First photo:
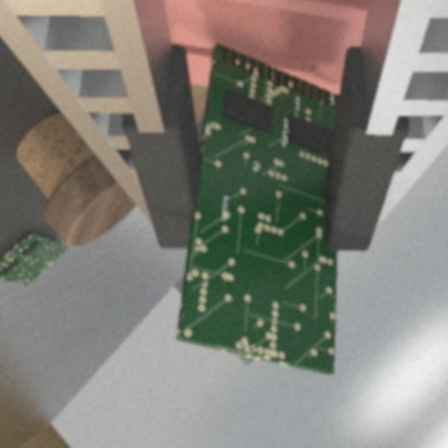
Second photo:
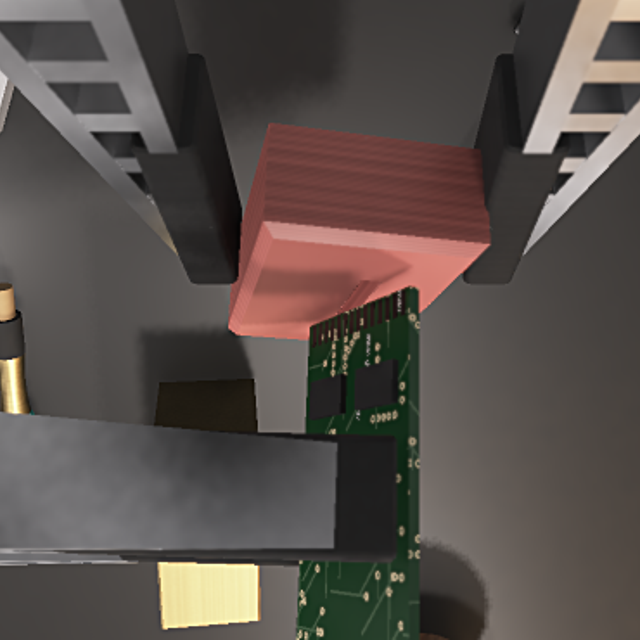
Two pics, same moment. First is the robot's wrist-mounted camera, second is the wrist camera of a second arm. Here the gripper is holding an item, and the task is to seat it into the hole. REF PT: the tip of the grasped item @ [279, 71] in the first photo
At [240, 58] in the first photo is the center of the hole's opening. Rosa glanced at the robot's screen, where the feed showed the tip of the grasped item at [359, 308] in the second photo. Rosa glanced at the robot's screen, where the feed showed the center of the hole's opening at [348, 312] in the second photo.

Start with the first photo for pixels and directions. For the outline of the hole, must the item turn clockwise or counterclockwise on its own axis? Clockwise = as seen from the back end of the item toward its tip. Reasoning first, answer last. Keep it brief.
Across its tip, its midline runs from [214, 43] to [339, 97]
Matched to the hole, that would run from [207, 56] to [350, 85]
So it's rolled about 18° clockwise
So: counterclockwise

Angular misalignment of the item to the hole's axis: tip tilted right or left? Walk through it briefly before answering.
Tip at [279, 71]
50 mm back along its center line: [262, 311]
If it were straight, that would be at [278, 314]
The difference has a component of 16.5 px left
At about 5.91 px/mm, that's 16.5 / 5.91 = 2.8 mm
Its back end leans asin(2.8 / 50) = 3° that way, so its tip points right
So: right

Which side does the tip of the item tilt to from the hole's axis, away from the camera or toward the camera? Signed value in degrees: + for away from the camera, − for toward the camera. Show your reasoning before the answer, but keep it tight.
If it were straight, the item would be seen about 54° from end-on
It's seen about 54° from end-on
Its back end leans 54 - 54 = 0°
So: 0

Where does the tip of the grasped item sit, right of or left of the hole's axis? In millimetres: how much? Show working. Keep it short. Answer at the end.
Tip at [279, 71], hole at [240, 58]
Gap along the axis ≈ 1.8 mm
Pushed straight in, it lands at [280, 63]
Its miss has a component of 40.1 px right
Scale that way ≈ 5.02 px/mm
Offset = 40.1 / 5.02 = 8.0 mm
So: right, 8.0 mm

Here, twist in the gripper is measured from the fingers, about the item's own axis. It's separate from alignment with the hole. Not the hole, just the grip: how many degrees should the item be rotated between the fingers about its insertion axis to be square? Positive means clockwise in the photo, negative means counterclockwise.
-31°

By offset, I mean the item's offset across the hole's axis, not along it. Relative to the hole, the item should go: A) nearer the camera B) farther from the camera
A

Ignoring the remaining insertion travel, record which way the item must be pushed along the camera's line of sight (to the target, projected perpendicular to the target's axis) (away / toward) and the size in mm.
Toward, 1.7 mm
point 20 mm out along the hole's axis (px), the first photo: [236, 145]
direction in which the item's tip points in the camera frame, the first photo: [0.08, -0.89, 0.45]
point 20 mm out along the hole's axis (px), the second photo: [346, 437]
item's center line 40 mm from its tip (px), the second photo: [352, 591]
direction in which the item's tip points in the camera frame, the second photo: [0.03, -0.94, 0.33]
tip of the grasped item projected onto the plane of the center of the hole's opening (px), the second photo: [359, 296]

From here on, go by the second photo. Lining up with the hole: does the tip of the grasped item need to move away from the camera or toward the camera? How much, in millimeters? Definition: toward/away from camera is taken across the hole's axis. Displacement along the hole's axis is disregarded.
away, 8.0 mm

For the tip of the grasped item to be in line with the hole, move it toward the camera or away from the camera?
away
